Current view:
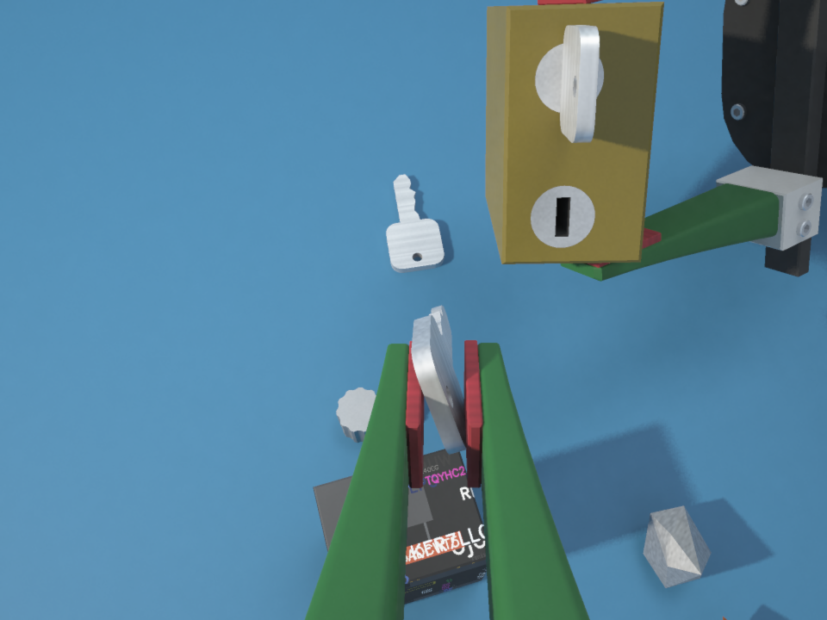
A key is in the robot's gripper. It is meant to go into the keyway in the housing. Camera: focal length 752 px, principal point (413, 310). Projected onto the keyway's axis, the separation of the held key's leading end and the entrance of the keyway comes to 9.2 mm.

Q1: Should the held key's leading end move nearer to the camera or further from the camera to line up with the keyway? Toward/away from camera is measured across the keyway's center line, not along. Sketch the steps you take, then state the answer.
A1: Tip at (440, 312), keyway at (562, 217)
Gap along the axis ≈ 9.2 mm
Pushed straight in, it lands at (440, 298)
Its miss has a component of 49.5 px further from the camera
Scale that way ≈ 4.11 px/mm
Offset = 49.5 / 4.11 = 12.0 mm
Answer: nearer

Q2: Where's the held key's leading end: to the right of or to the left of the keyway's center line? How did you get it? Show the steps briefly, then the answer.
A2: Tip at (440, 312), keyway at (562, 217)
Gap along the axis ≈ 9.2 mm
Pushed straight in, it lands at (440, 298)
Its miss has a component of 137.6 px to the left
Scale that way ≈ 4.37 px/mm
Offset = 137.6 / 4.37 = 31.5 mm
Answer: left

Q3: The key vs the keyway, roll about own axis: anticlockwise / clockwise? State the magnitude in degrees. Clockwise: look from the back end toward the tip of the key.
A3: 18° anticlockwise

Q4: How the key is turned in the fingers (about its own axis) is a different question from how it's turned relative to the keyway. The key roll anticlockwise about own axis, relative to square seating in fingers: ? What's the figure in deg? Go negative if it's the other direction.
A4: 18

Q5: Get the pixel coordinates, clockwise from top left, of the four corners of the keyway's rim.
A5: (556, 197), (570, 197), (568, 236), (554, 236)

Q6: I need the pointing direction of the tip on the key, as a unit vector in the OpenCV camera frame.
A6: [0.03, -0.37, 0.93]
